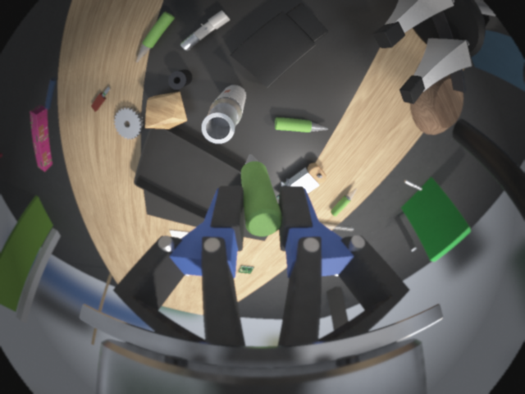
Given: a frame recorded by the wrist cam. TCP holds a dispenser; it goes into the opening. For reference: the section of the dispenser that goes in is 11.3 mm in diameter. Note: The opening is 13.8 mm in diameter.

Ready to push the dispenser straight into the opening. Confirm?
No. Tilt the dispenser's rear end 4° left and 7° to the far side, pivoting on its tip. Move the dispenser 22 mm left and 13 mm to the near side. Then guide it straight in.

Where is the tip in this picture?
(250, 155)

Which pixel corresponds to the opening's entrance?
(217, 128)

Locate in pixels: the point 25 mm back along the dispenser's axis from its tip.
(254, 176)

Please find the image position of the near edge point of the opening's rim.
(219, 117)

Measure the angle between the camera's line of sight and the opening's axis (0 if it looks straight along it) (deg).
24

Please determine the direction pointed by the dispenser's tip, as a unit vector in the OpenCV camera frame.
[-0.13, -0.60, 0.79]

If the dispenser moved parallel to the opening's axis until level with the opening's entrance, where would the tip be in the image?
(250, 155)
